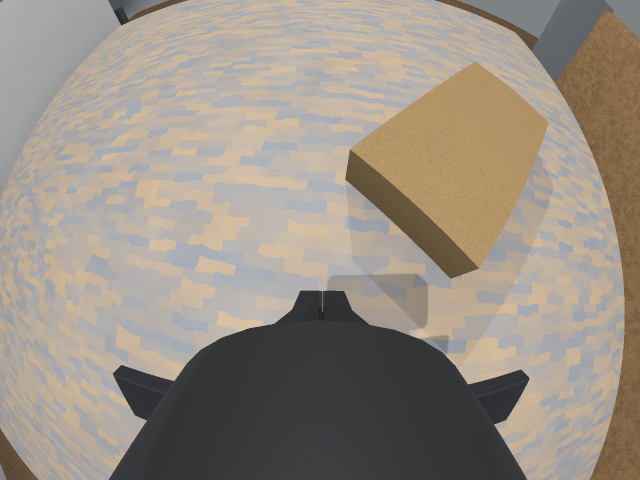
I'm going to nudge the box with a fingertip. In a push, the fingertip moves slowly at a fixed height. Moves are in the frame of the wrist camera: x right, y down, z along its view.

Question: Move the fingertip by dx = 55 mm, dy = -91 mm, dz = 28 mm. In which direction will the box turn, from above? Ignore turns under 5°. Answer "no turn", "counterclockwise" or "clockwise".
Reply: clockwise

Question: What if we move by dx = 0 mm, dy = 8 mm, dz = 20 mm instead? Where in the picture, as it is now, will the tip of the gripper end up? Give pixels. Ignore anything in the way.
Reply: (321, 307)

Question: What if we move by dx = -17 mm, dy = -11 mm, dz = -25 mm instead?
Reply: (282, 294)

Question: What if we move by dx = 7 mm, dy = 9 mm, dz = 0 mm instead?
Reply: (334, 319)
